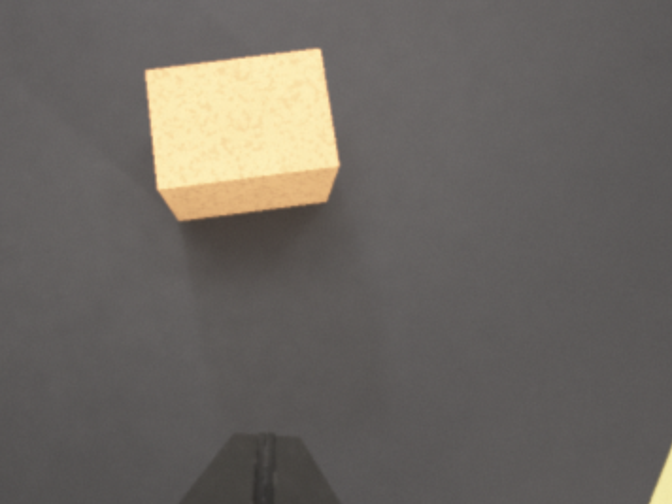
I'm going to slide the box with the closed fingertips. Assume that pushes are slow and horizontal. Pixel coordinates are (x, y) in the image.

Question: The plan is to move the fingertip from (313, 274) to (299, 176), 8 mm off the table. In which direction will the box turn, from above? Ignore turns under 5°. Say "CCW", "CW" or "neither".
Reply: CCW
